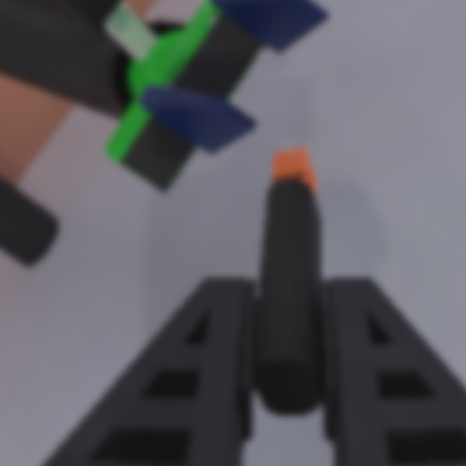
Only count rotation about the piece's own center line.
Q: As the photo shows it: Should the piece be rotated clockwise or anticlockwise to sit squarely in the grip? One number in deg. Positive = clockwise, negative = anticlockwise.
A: +14
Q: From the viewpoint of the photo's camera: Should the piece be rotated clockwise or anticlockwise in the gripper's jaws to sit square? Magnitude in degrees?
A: 14° clockwise
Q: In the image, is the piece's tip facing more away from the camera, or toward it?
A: Away
